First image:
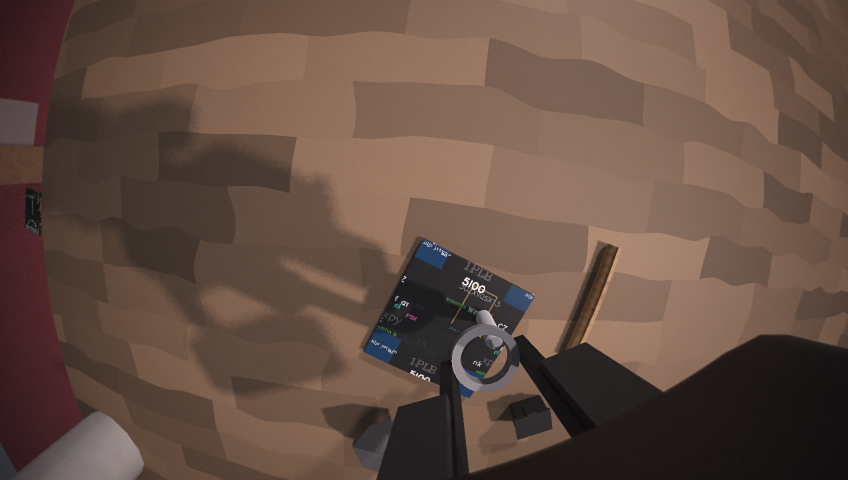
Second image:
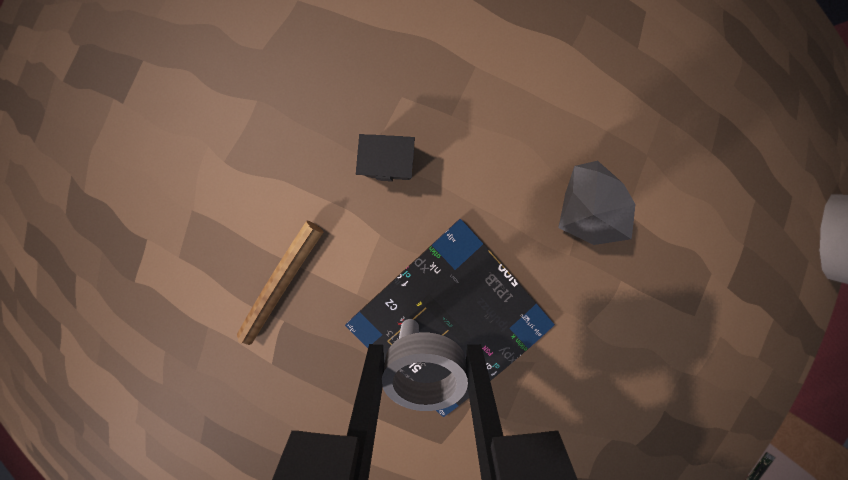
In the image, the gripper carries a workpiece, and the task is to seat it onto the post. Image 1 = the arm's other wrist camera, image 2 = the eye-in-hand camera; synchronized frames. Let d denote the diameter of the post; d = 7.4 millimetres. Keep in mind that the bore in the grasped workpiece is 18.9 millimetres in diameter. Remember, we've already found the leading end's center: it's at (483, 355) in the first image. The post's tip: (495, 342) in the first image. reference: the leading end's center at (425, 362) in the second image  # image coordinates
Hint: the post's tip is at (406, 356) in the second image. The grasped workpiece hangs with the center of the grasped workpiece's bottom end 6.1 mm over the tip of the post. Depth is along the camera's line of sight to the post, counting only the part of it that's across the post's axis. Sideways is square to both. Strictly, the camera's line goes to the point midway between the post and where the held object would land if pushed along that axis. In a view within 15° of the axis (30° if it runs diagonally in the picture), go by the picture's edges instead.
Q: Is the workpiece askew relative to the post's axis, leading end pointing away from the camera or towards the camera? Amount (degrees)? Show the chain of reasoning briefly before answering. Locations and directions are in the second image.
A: If it were straight, the workpiece would be seen about 26° from end-on
It's seen about 44° from end-on
Its back end leans 44 - 26 = 18° away from the camera, so its leading end points towards the camera
Final answer: 18 degrees towards
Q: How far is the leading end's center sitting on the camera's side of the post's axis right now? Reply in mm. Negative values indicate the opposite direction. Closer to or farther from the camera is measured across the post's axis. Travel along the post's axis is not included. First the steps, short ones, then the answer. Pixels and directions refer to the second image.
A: The second image: leading end at (425, 362), post at (406, 356)
The first image: leading end at (483, 355), post at (495, 342)
Let g be the gap along the axis, d the offset away from the second image's camera, and s the offset to the right in the second image
s ≈ 6.3 mm
In the second image it looks 1.3 mm out along the axis: 0.42 g + 0.91 d - 0.06 s = 1.3
In the first image it looks 2.8 mm out along the axis: 0.47 g - 0.87 d - 0.16 s = 2.8
Solving: g = 6.2 mm, d = -1.0 mm
Final answer: 1.0
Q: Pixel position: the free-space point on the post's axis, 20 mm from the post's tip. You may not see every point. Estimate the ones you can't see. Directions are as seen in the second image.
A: (403, 385)
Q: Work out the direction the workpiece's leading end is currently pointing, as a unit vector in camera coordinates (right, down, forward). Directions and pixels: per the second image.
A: [0.04, -0.40, 0.92]
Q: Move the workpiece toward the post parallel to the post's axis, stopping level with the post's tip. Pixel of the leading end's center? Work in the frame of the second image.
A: (425, 354)
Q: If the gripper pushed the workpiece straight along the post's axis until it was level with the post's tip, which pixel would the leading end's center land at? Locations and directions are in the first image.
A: (481, 348)
